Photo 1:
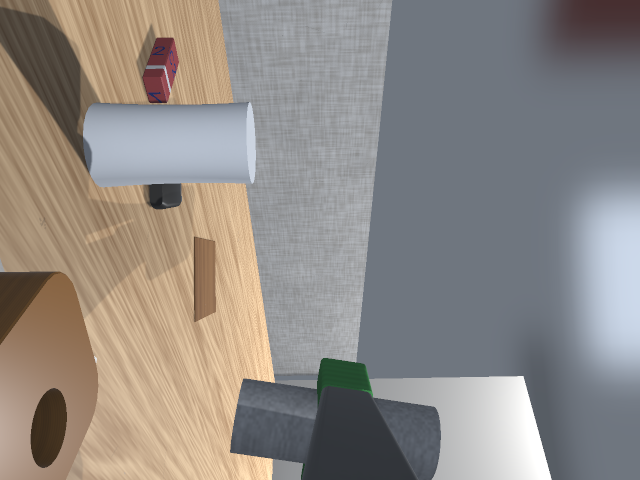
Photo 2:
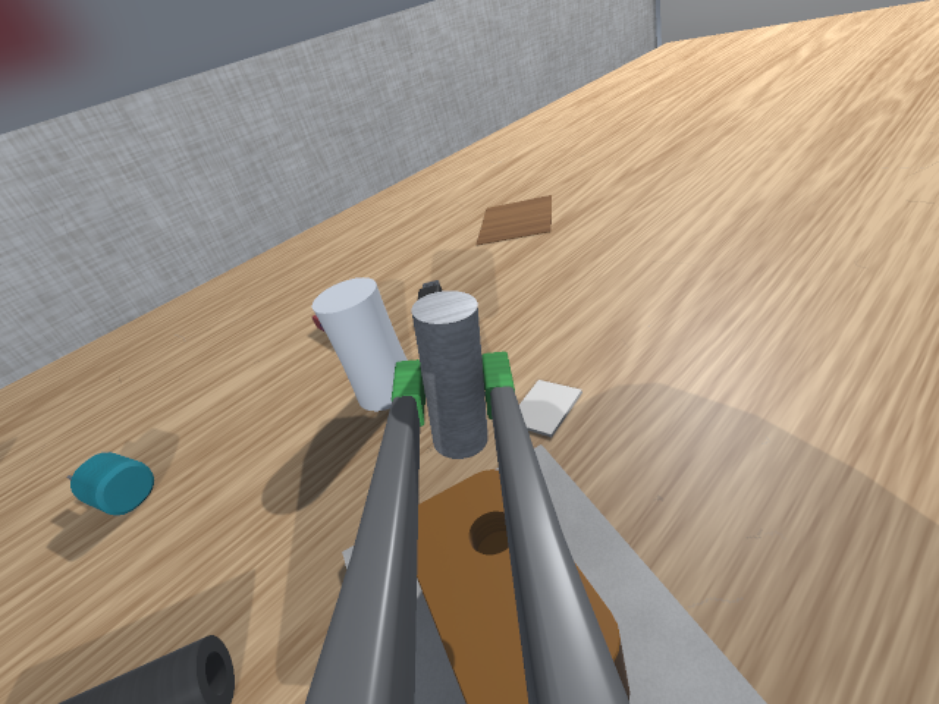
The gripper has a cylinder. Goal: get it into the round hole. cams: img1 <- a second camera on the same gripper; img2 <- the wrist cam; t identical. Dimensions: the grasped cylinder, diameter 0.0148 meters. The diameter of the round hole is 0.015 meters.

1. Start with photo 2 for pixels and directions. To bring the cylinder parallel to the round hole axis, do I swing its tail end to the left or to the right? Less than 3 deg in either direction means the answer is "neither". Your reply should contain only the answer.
Left
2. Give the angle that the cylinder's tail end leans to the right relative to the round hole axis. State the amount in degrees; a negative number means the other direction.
10
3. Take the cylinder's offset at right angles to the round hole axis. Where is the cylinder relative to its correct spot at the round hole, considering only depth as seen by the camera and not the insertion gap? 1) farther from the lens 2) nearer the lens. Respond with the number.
1
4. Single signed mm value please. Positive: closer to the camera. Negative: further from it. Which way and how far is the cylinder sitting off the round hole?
-3.8
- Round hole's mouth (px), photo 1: (49, 427)
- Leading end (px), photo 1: (237, 414)
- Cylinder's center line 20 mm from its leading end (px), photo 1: (333, 428)
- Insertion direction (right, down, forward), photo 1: [-1.00, 0.02, -0.01]
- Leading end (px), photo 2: (460, 438)
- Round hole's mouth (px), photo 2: (492, 532)
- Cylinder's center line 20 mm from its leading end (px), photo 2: (453, 379)
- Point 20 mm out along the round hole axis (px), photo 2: (476, 489)
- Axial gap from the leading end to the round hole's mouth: 36.5 mm
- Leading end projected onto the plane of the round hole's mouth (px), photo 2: (491, 521)
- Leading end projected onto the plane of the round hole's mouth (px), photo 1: (58, 417)
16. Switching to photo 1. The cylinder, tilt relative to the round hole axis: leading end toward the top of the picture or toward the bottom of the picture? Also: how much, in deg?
9 deg up
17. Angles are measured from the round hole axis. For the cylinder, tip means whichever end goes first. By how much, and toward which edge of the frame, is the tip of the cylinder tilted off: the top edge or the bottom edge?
9° toward the top edge
